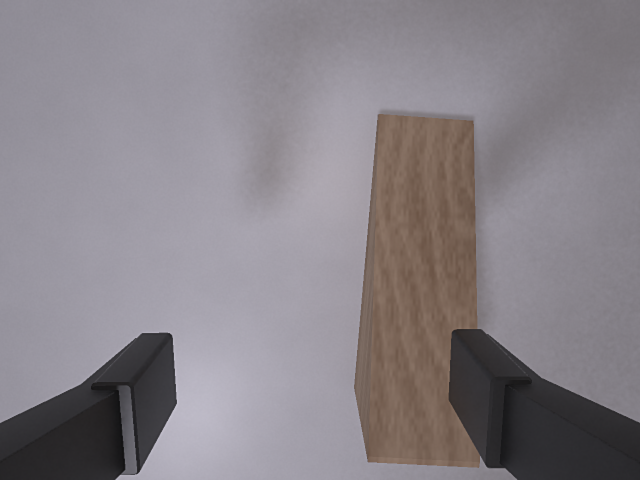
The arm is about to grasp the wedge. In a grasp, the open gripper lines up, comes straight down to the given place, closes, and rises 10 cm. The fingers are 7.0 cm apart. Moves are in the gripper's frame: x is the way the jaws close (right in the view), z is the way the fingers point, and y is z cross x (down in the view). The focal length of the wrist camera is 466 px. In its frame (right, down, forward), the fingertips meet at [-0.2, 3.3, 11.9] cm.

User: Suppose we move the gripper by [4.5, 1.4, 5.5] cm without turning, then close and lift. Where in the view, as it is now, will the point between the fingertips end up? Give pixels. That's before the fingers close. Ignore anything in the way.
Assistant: [432, 336]

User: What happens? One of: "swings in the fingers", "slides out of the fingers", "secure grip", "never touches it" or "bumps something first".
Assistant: secure grip

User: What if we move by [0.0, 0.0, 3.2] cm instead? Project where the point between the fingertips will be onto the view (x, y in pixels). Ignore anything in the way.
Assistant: [312, 323]

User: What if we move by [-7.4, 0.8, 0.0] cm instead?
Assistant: [23, 400]

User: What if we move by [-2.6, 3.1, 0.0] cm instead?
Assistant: [217, 476]

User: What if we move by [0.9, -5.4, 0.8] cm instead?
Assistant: [346, 154]

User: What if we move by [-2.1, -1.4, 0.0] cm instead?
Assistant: [229, 315]

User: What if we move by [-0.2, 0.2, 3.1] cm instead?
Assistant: [305, 330]

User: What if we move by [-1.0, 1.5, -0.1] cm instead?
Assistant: [274, 426]
